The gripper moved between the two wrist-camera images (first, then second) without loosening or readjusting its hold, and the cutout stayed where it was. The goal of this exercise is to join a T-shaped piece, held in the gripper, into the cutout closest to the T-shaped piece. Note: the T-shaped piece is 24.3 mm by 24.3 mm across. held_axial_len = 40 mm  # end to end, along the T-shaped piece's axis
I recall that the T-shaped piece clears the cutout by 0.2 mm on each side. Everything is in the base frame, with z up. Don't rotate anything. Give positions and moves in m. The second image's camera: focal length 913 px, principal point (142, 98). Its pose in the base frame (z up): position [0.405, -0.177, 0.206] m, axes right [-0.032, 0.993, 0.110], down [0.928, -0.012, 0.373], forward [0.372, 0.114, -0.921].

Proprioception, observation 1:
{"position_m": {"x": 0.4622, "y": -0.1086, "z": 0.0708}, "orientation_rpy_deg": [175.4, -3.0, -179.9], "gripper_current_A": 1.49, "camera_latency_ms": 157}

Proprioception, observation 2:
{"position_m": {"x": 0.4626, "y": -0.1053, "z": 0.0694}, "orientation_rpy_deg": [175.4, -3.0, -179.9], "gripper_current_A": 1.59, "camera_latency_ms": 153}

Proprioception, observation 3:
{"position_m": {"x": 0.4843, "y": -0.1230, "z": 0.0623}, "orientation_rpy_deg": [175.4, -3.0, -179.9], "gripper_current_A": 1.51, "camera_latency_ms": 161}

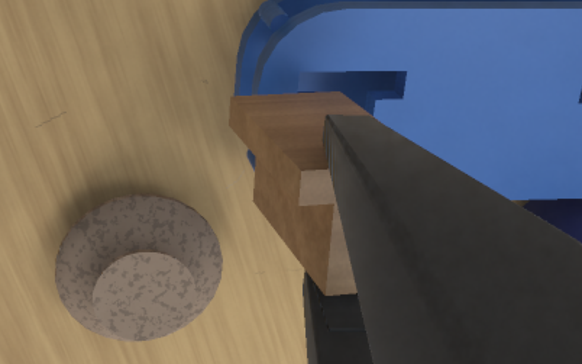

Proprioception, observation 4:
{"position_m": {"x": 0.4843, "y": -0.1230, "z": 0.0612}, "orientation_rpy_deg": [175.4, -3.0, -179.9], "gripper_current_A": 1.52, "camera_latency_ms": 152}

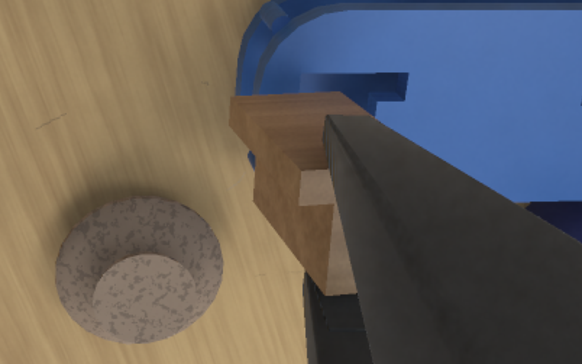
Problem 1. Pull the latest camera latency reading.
152 ms

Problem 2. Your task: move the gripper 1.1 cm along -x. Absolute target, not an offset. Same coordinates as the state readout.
{"x": 0.4733, "y": -0.1230, "z": 0.0612}
